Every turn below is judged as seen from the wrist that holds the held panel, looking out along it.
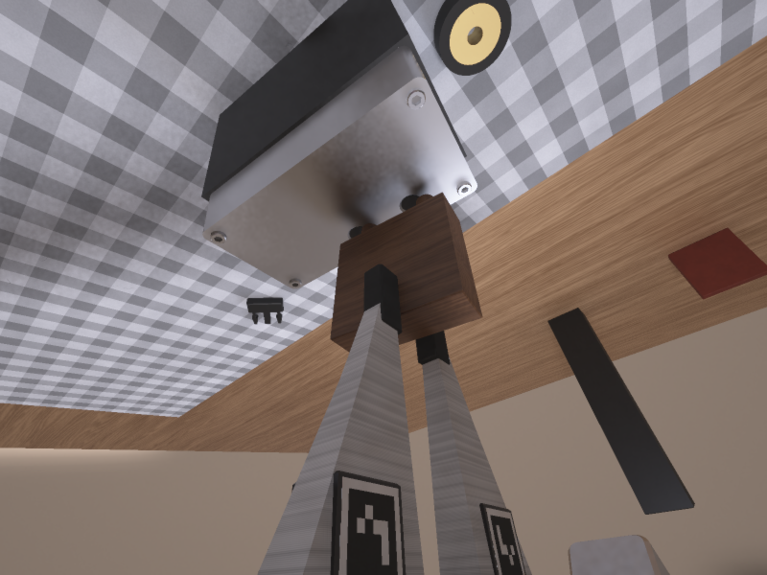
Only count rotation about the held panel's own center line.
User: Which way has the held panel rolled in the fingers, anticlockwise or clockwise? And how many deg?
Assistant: clockwise, 8°
